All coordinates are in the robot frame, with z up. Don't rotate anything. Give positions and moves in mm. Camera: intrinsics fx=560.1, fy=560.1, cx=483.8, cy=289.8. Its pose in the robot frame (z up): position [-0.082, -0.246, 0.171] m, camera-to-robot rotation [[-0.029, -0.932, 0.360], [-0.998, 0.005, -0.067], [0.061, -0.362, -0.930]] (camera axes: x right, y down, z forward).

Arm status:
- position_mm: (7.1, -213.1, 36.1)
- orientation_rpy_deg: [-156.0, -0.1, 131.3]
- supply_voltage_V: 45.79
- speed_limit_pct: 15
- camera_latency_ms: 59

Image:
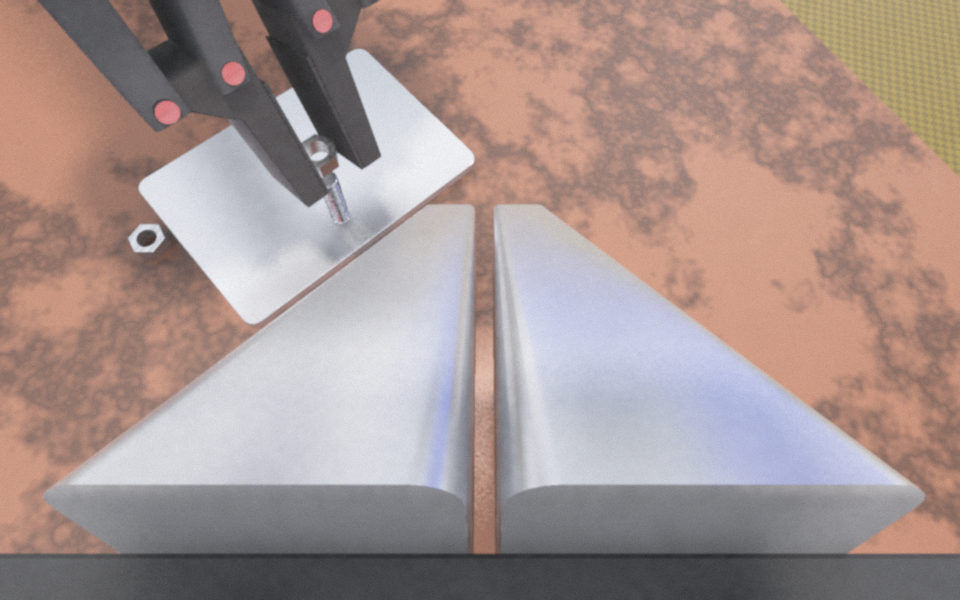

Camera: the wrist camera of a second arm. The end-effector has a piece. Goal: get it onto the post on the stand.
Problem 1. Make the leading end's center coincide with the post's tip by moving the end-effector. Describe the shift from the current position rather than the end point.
(0.0, 0.0, -8.7)
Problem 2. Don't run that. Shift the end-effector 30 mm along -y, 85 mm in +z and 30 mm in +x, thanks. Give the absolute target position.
(37.1, -243.1, 121.1)
